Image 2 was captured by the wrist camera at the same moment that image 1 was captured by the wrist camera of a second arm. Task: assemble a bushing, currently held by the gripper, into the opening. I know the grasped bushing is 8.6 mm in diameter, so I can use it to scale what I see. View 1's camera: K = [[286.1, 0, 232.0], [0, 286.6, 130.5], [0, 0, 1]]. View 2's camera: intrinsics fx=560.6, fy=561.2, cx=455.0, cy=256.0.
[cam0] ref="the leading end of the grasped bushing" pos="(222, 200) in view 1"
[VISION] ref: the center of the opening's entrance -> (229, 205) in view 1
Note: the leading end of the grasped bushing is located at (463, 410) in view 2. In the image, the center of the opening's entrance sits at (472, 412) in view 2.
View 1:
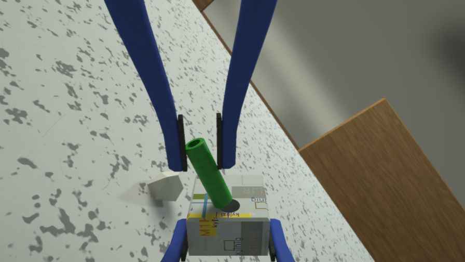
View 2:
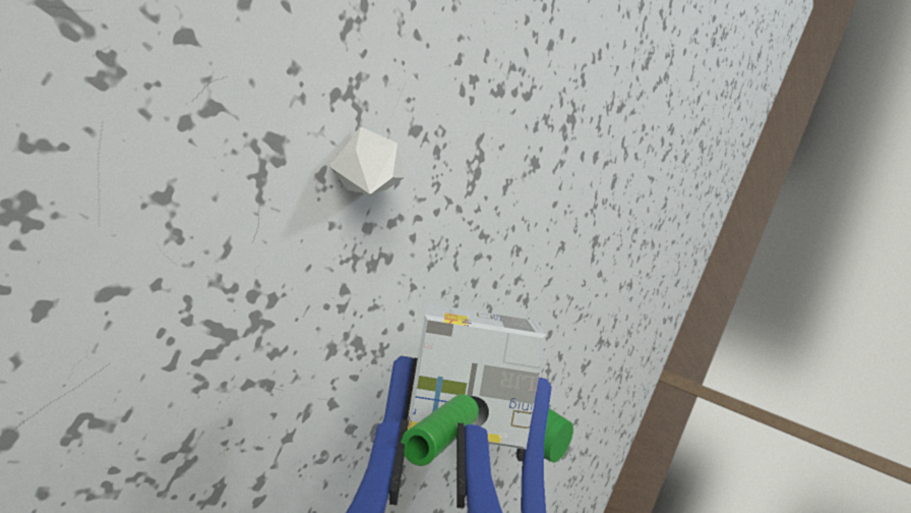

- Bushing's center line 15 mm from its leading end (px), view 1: (208, 173)
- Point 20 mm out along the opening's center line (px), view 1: (229, 164)
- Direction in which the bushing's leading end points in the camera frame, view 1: [0.37, 0.84, 0.39]
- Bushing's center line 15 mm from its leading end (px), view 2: (442, 427)
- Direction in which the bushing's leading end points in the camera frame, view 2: [0.36, -0.02, 0.93]
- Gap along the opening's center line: 1.7 mm
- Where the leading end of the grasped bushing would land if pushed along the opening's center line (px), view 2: (463, 407)
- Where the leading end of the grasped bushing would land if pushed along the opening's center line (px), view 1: (222, 204)

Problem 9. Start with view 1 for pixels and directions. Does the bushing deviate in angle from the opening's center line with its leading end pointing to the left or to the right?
Right

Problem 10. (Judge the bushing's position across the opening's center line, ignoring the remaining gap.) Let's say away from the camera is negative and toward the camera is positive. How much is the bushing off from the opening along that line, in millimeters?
-0.9 mm

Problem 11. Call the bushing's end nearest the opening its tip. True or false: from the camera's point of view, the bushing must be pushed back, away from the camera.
False

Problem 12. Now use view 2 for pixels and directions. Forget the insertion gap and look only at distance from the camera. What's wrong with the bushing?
Too close to the camera.

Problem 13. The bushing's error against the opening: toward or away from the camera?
Toward
